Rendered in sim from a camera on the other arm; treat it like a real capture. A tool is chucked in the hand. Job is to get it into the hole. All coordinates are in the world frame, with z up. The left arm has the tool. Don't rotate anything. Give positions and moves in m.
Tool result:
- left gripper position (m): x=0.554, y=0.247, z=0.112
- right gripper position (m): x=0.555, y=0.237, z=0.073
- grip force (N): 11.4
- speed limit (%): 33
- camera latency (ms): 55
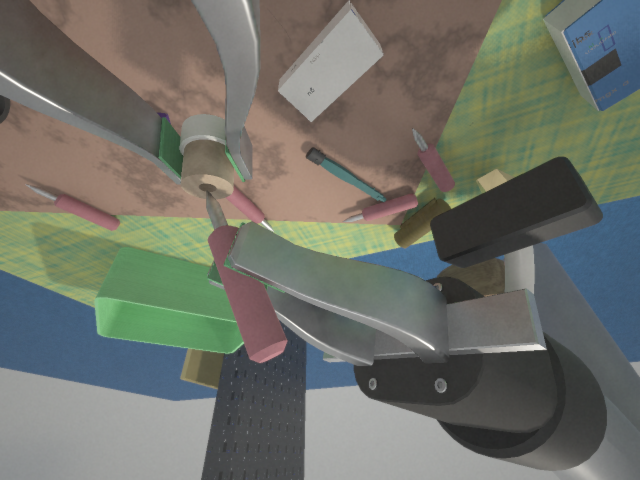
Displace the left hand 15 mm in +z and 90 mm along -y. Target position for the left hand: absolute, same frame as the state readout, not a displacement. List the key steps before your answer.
Now at x=0.554, y=0.247, z=0.112
Move by x=0.000, y=-0.090, z=0.015
x: 0.554 + 0.000 = 0.554
y: 0.247 - 0.090 = 0.157
z: 0.112 + 0.015 = 0.127
Final answer: x=0.554, y=0.157, z=0.127
